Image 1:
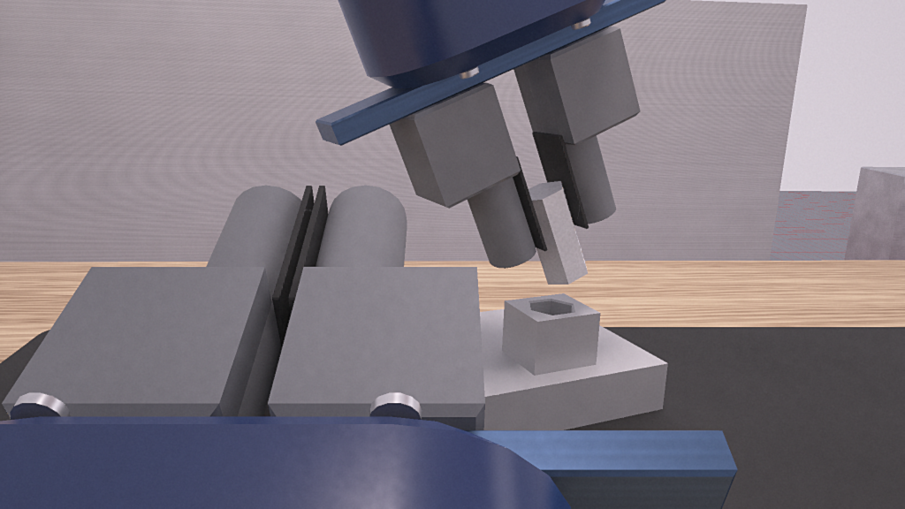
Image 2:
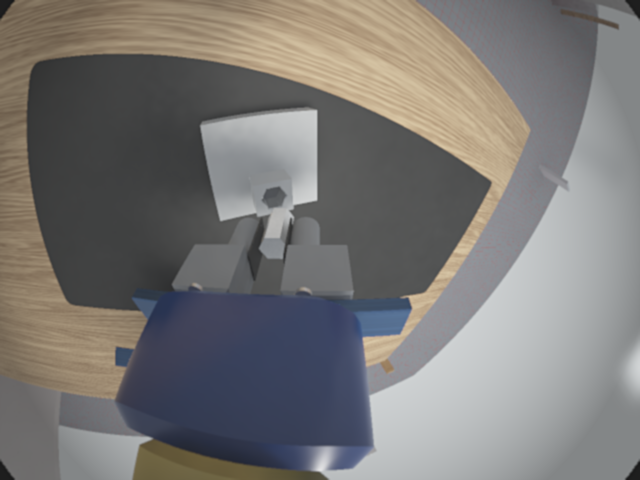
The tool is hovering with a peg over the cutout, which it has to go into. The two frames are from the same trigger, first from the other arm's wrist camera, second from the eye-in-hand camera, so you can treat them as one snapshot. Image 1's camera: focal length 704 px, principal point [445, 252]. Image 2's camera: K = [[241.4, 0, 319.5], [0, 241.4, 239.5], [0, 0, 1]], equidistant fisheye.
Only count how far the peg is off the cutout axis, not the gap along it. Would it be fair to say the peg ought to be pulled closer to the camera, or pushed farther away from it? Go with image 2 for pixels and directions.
pulled

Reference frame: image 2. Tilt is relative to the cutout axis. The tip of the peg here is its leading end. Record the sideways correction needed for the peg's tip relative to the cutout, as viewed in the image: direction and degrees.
Left, 20°

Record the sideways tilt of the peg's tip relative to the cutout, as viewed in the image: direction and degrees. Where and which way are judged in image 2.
Right, 20°

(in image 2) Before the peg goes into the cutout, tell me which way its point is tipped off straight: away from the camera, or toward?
Away

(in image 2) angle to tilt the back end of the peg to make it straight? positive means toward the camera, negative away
-9°

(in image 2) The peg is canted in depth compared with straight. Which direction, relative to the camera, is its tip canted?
Away from the camera
